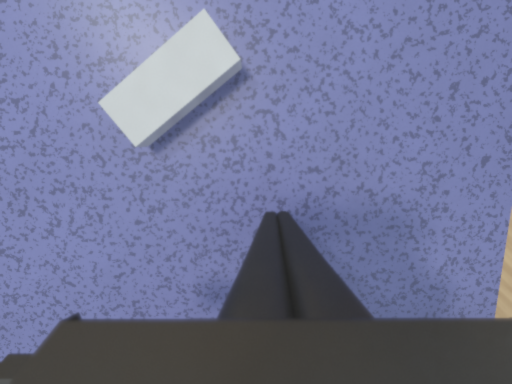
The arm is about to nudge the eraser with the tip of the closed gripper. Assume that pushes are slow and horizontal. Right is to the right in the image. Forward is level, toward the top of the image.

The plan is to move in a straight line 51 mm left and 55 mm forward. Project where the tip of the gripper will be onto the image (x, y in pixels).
(165, 102)

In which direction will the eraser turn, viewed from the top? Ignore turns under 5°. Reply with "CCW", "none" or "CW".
CW

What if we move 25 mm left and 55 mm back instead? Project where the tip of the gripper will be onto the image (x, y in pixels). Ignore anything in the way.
(227, 318)

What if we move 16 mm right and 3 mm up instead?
(310, 221)
